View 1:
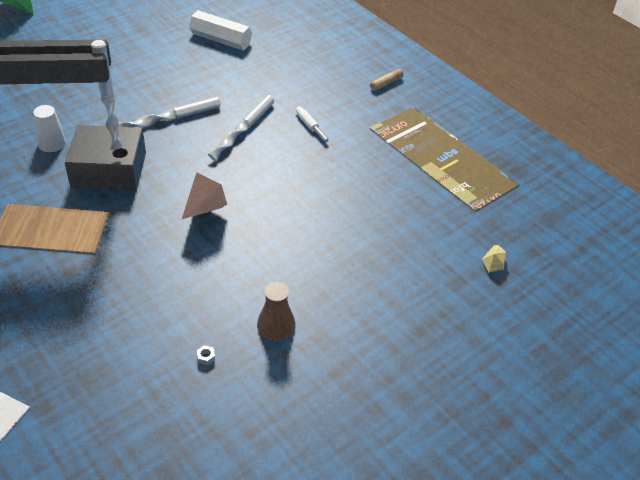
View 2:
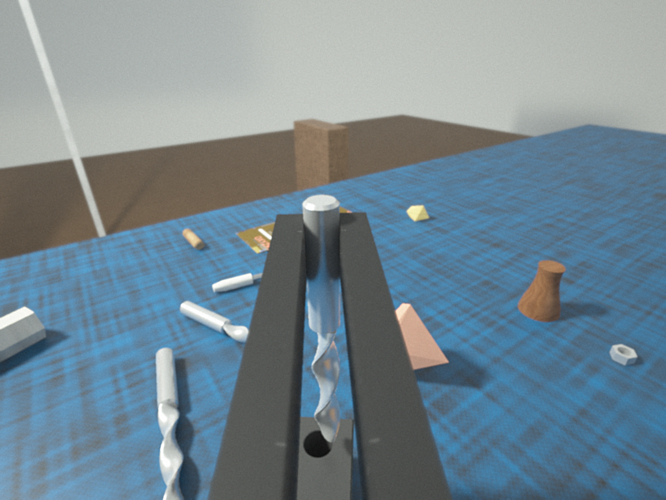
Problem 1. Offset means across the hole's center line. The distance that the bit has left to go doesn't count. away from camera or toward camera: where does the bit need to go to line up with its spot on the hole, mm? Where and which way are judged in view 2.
away from camera, 1 mm

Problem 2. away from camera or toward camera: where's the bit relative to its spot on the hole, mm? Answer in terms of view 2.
toward camera, 1 mm

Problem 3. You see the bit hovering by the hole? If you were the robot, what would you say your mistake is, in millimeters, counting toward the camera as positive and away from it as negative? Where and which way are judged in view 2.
+1 mm

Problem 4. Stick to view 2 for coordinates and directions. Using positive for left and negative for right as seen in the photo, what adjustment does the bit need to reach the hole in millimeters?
+3 mm
